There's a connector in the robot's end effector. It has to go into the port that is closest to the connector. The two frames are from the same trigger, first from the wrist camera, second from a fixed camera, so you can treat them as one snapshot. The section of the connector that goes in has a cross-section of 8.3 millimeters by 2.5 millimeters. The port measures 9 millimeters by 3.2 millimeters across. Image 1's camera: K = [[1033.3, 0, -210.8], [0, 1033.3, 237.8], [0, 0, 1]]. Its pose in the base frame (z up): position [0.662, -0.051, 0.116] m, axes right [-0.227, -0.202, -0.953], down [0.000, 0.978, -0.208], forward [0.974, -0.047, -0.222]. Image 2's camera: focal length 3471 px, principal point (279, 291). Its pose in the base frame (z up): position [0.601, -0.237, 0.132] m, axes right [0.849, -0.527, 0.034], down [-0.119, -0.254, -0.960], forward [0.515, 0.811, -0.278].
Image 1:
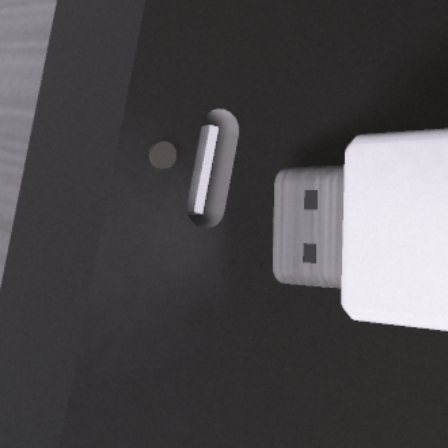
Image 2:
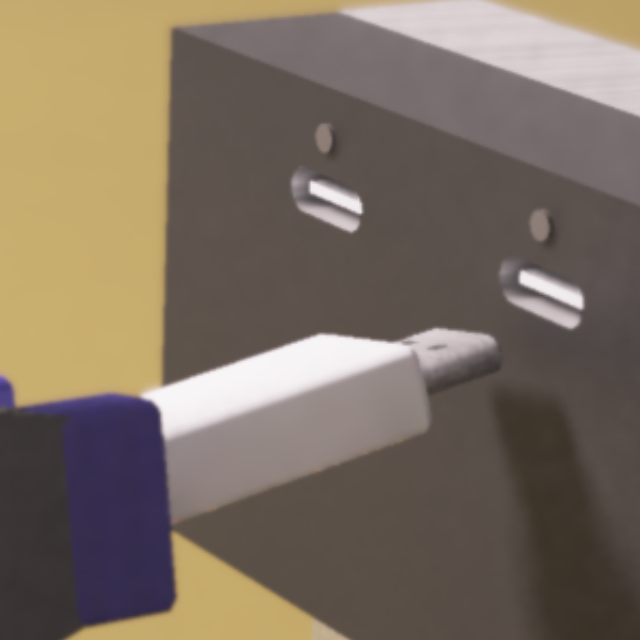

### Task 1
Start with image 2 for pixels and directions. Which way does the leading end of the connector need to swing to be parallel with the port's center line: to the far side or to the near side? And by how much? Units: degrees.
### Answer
3° to the far side
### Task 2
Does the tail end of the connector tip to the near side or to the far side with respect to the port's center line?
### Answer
Far side
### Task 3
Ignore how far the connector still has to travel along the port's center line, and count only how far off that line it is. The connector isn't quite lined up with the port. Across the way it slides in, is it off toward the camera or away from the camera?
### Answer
away
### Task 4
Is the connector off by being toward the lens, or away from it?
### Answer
Away from the lens, 4.7 mm.
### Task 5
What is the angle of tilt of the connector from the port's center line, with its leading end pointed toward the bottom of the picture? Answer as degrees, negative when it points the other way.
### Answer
-9
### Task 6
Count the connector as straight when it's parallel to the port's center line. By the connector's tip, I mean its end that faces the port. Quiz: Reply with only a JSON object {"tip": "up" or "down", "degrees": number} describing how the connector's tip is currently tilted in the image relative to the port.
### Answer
{"tip": "up", "degrees": 9}
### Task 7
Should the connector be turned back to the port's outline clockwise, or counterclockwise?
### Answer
clockwise
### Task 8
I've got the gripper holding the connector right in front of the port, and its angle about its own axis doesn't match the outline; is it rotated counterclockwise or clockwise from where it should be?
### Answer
It's rotated 12° counterclockwise from where it should be.
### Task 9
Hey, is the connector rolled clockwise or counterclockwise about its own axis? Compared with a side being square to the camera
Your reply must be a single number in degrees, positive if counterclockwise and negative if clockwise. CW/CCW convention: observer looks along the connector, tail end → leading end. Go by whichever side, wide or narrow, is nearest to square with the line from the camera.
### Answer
-14
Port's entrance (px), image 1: (213, 168)
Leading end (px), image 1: (283, 225)
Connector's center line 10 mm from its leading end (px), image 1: (415, 228)
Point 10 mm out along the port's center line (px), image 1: (310, 158)
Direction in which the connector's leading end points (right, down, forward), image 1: [-0.38, -0.03, 0.92]
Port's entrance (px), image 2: (540, 291)
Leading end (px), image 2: (468, 349)
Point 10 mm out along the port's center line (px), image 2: (410, 310)
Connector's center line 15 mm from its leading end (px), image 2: (272, 417)
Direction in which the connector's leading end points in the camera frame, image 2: [0.84, -0.28, 0.47]
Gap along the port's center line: 3.0 mm
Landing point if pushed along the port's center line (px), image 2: (506, 343)
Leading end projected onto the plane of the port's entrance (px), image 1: (256, 226)
